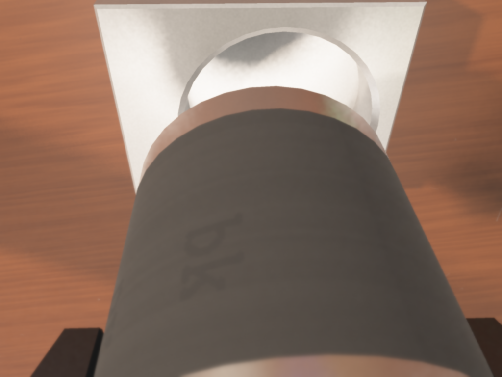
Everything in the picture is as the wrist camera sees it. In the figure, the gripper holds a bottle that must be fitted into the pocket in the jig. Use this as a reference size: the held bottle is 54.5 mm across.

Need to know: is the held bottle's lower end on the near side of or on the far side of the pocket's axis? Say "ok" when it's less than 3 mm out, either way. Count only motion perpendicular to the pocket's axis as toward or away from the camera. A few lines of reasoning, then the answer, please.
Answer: Leading end at (264, 190), pocket at (278, 127)
Gap along the axis ≈ 44.7 mm
Pushed straight in, it lands at (253, 93)
Its miss has a component of 37.7 px to the near side
Scale that way ≈ 2.74 px/mm
Offset = 37.7 / 2.74 = 13.8 mm
=> near side
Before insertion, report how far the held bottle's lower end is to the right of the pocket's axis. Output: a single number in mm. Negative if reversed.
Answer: -6.3
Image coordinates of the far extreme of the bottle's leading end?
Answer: (276, 260)
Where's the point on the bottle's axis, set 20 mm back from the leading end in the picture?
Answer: (271, 260)
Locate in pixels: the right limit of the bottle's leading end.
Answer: (376, 174)
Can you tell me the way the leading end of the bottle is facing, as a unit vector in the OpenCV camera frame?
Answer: [-0.04, -0.66, 0.75]
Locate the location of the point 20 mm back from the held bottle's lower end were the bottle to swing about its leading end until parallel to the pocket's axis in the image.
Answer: (271, 260)
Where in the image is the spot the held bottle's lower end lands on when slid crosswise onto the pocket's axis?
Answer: (296, 228)
